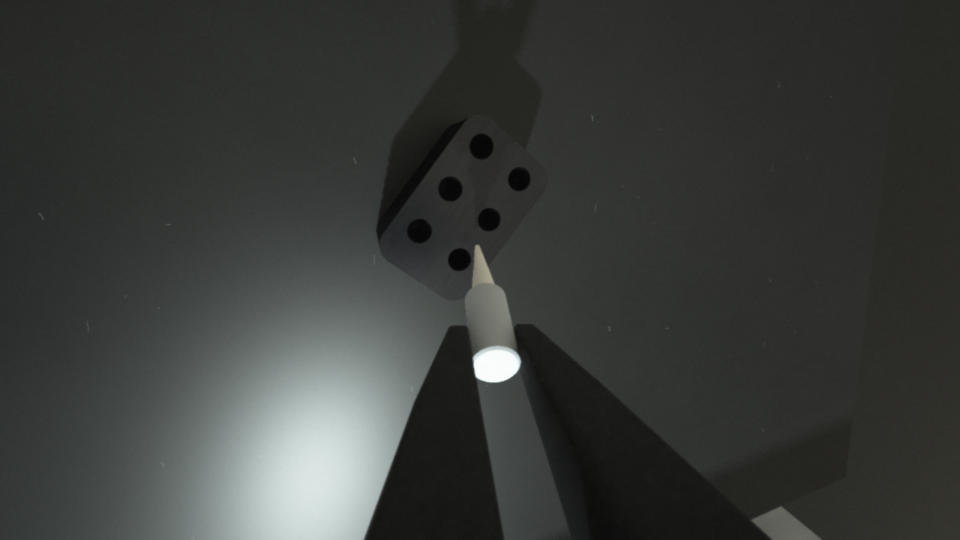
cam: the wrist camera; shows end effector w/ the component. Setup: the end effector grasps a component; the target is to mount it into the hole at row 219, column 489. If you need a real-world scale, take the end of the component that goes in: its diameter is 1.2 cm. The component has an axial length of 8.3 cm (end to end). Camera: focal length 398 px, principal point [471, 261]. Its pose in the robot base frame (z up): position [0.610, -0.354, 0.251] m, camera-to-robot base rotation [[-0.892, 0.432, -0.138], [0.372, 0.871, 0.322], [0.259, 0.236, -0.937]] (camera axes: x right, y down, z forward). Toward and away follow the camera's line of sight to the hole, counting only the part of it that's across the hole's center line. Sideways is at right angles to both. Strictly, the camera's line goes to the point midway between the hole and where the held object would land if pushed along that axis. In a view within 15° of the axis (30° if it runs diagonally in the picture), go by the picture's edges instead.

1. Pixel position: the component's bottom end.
[477, 246]

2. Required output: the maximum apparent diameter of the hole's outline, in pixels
24 px

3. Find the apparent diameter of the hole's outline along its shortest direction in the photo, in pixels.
22 px

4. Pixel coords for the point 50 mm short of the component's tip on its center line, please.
[486, 307]

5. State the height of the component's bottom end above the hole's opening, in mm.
9.0 mm

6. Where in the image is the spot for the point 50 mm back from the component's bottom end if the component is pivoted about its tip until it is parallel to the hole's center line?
[511, 271]

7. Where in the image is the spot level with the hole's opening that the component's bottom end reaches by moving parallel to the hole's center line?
[472, 243]

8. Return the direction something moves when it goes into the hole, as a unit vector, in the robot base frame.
[0.00, 0.00, -1.00]

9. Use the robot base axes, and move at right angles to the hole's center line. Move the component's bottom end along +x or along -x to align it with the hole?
-x

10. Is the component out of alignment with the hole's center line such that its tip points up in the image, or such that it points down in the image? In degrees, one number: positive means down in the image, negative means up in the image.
-21

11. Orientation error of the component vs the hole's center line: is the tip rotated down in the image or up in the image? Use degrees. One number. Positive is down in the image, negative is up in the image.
-21

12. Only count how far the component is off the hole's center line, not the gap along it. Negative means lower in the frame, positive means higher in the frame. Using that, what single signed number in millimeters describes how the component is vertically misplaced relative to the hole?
-15.5 mm

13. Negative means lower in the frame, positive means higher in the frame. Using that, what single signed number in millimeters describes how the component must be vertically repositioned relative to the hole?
+15.5 mm

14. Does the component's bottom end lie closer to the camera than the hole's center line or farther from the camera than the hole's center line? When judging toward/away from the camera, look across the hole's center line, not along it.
Closer

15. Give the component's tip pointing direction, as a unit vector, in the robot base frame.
[-0.29, -0.22, -0.93]

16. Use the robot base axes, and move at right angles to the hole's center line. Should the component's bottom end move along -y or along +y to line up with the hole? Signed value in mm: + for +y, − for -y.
-8.0
